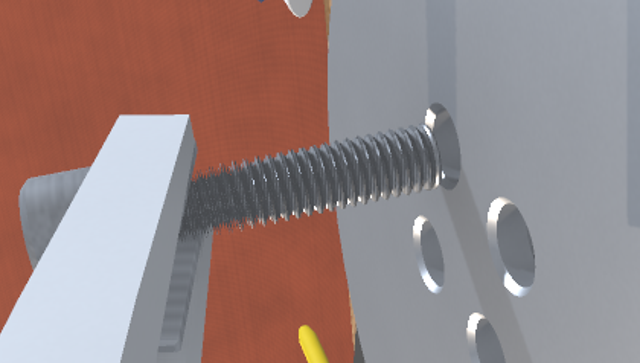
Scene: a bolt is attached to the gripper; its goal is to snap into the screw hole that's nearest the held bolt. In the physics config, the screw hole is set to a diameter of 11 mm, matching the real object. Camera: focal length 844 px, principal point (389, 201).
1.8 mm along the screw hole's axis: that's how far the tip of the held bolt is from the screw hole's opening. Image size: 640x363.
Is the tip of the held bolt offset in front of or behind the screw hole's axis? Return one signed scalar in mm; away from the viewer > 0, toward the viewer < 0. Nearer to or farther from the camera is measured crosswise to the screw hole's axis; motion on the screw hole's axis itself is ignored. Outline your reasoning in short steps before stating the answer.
Tip at (431, 155), screw hole at (442, 146)
Gap along the axis ≈ 1.8 mm
Pushed straight in, it lands at (442, 153)
Its miss has a component of 1.0 px away from the viewer
Scale that way ≈ 2.57 px/mm
Offset = 1.0 / 2.57 = 0.4 mm
=> 0.4
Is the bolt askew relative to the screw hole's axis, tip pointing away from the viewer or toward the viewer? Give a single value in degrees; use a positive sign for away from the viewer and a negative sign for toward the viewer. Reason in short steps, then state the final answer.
If it were straight, the bolt would be seen about 69° from end-on
It's seen about 74° from end-on
Its tail end leans 74 - 69 = 5° away from the viewer, so its tip points toward the viewer
=> -5
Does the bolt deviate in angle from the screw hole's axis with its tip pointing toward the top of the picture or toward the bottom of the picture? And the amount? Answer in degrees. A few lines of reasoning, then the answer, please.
Tip at (431, 155)
50 mm back along its center line: (73, 230)
If it were straight, that would be at (68, 222)
The difference has a component of 8.7 px toward the bottom of the picture
At about 7.75 px/mm, that's 8.7 / 7.75 = 1.1 mm
Its tail end leans asin(1.1 / 50) = 1° that way, so its tip points toward the top of the picture
=> Up, 1°
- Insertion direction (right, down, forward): [0.93, -0.19, 0.30]
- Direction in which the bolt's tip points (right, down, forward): [0.95, -0.21, 0.22]
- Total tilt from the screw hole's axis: 5°
